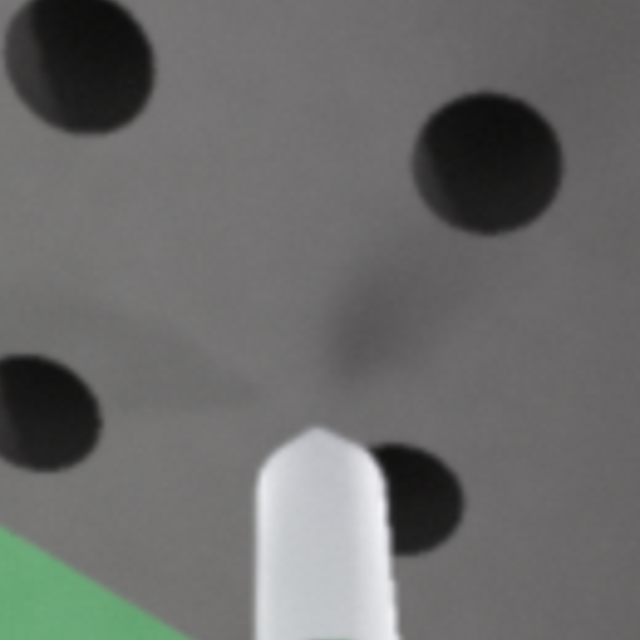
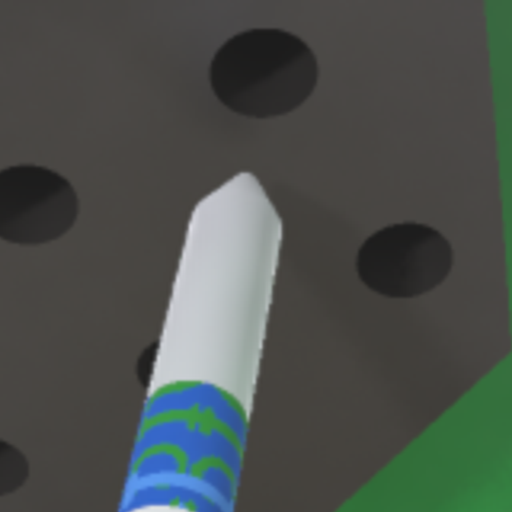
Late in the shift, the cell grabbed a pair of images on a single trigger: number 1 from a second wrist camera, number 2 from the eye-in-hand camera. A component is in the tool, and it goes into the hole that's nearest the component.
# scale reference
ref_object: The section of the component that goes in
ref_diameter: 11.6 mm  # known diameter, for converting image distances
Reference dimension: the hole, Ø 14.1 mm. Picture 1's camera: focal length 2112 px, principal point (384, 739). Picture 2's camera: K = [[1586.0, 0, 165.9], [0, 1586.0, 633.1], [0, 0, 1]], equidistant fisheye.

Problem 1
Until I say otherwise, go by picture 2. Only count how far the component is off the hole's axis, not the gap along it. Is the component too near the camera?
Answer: No
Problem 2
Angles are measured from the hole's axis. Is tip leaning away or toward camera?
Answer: away
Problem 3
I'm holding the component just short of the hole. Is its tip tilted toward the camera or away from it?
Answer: Away from the camera.
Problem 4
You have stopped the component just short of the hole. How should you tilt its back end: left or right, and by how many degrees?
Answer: Right, 9°
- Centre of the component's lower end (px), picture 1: (318, 442)
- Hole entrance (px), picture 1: (397, 501)
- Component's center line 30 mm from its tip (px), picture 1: (324, 596)
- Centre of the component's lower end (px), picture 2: (246, 181)
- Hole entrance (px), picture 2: (263, 73)
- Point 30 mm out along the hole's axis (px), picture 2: (278, 213)
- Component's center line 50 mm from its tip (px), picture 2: (190, 441)
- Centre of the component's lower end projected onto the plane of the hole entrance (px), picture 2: (243, 152)
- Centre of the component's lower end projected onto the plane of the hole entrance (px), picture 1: (326, 407)
